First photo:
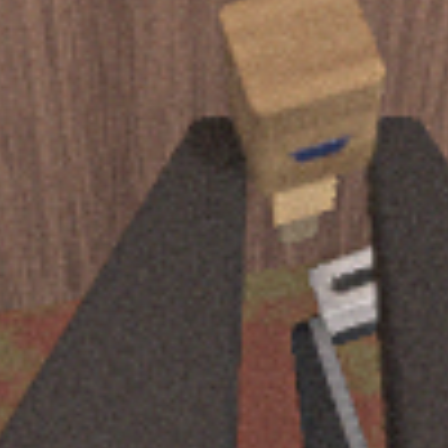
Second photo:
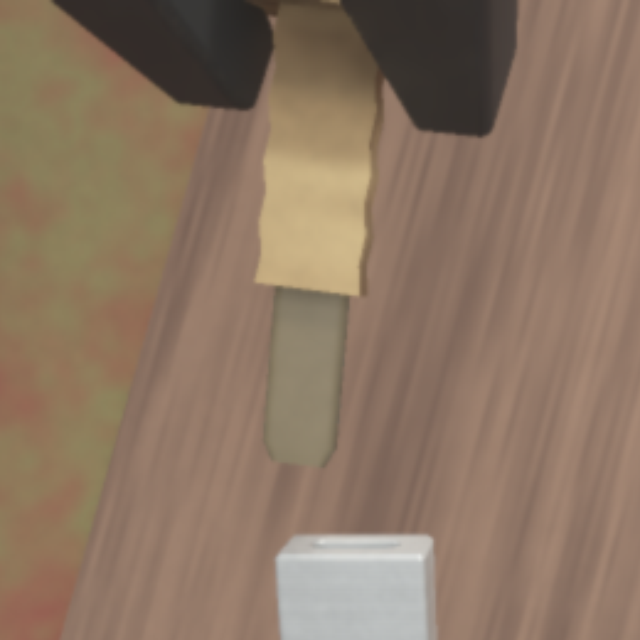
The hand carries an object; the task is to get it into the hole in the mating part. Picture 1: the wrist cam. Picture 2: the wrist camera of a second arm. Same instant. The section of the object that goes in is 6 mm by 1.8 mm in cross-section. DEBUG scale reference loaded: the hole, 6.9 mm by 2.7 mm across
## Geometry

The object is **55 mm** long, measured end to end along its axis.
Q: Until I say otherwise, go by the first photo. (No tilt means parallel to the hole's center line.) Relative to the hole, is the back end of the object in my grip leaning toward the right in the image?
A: Yes
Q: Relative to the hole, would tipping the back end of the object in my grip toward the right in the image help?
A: No
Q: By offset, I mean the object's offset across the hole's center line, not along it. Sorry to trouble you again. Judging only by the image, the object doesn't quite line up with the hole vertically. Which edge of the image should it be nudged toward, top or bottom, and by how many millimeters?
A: Bottom, 5 mm
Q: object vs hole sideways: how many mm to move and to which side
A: 7 mm, right
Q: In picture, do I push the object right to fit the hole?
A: Yes
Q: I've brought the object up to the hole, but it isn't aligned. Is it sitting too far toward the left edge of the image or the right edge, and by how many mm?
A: The left edge, 7 mm
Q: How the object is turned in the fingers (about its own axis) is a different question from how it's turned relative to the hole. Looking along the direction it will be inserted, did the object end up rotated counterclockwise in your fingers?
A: Yes
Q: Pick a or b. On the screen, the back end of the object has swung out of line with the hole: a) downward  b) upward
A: b
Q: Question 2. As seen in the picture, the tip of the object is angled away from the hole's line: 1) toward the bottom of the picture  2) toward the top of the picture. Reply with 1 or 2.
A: 1
